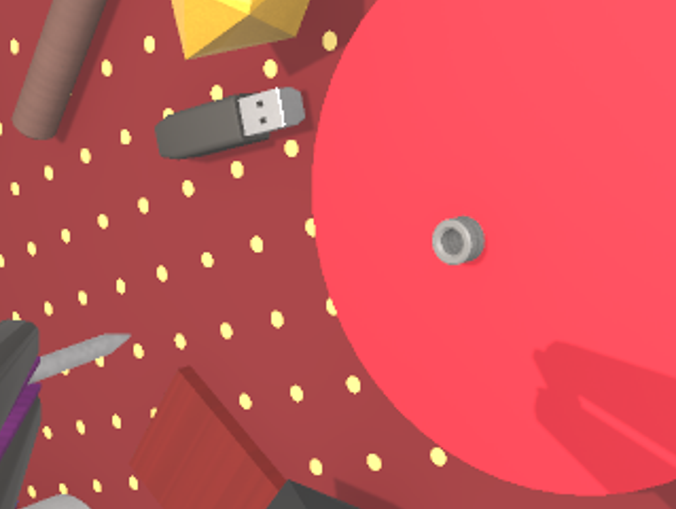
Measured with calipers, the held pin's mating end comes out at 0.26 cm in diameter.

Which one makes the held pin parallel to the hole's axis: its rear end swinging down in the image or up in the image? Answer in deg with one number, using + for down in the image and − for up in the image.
-3.7
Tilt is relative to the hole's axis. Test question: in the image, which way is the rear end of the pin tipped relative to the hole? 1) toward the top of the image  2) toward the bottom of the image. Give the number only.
2
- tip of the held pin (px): [129, 335]
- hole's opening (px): [450, 242]
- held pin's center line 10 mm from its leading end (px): [67, 358]
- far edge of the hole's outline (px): [439, 245]
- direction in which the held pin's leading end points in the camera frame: [0.66, -0.27, 0.70]
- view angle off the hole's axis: 35.0°
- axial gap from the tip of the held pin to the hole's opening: 75.0 mm
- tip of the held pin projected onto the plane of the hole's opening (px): [453, 245]
